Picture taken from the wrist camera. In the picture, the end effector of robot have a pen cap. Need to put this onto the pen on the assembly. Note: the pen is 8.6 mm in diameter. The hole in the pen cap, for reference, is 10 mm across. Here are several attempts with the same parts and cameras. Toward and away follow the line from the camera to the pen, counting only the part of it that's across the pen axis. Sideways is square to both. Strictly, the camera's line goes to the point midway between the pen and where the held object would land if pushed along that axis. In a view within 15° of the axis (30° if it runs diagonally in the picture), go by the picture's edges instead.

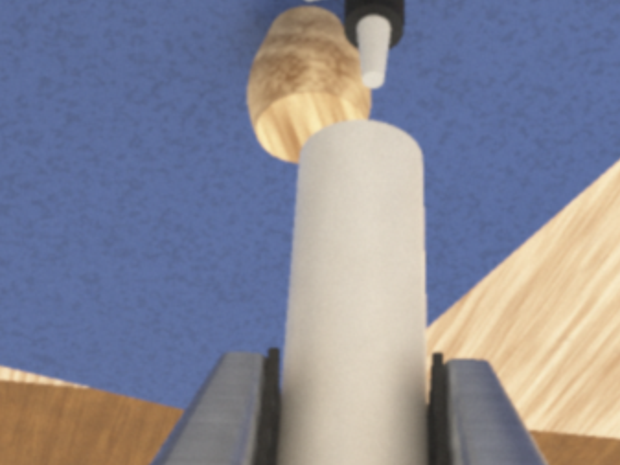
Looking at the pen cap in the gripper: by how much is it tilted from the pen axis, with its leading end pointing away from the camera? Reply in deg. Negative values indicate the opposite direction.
-7
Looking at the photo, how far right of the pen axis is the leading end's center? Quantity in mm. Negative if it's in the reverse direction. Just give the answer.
-1.2
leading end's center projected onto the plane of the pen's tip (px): (363, 86)

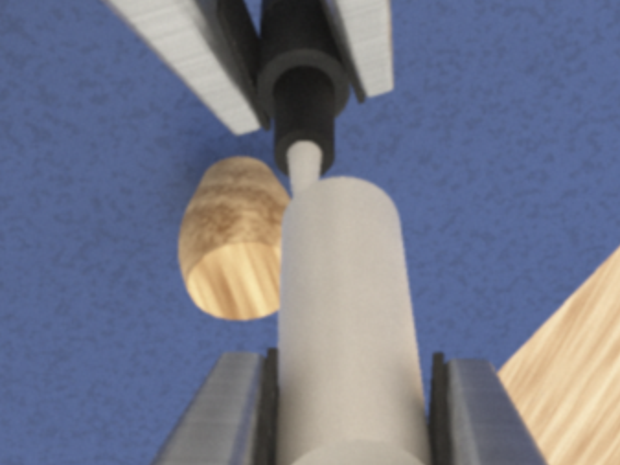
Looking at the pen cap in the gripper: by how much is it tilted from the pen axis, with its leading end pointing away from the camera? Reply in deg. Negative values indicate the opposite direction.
4
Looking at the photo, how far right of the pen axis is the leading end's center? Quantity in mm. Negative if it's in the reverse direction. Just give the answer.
4.1
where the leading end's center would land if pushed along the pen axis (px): (339, 210)

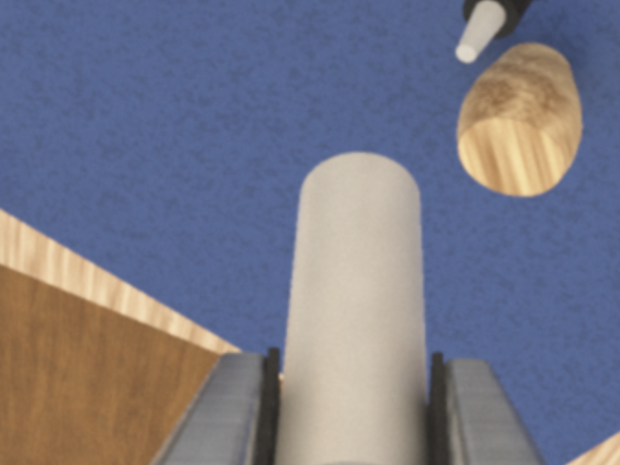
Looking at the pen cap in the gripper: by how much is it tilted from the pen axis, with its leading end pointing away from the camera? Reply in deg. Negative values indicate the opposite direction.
9
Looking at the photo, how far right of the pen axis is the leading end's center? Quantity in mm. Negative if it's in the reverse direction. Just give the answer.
-1.6
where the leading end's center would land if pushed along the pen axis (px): (427, 91)

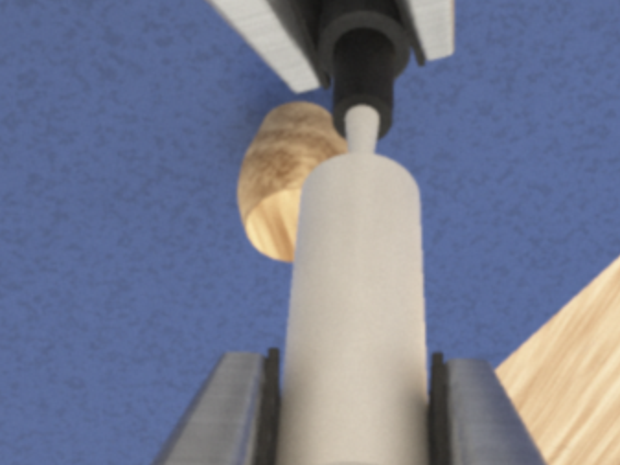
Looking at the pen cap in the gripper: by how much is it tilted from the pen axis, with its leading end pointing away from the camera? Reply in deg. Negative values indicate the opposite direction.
0
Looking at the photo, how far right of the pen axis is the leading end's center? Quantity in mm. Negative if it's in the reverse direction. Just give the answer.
0.0
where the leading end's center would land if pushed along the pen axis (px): (360, 170)

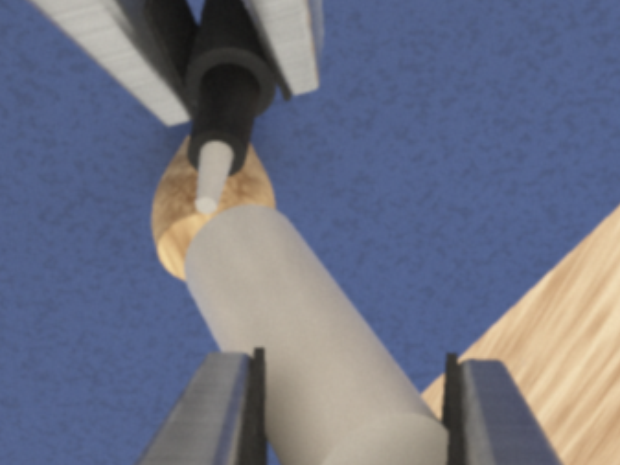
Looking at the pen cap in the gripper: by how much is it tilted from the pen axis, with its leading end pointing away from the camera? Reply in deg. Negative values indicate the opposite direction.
17
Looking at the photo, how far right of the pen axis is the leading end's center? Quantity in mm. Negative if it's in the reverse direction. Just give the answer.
5.2
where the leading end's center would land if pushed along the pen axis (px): (249, 207)

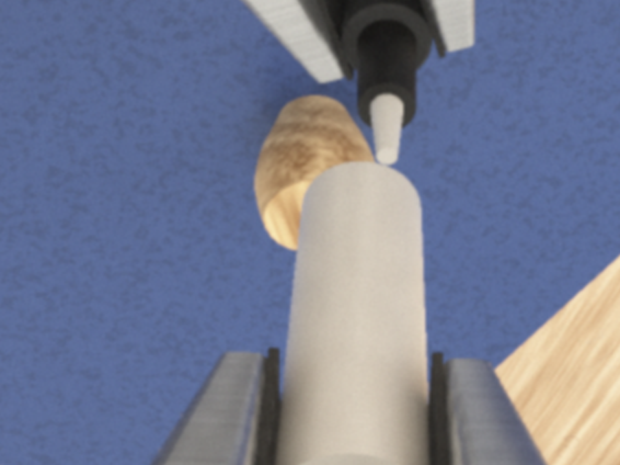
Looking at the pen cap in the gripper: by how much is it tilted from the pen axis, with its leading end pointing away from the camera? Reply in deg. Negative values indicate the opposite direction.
3
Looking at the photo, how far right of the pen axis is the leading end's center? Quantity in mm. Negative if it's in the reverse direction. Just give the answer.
-3.0
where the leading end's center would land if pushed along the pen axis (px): (362, 155)
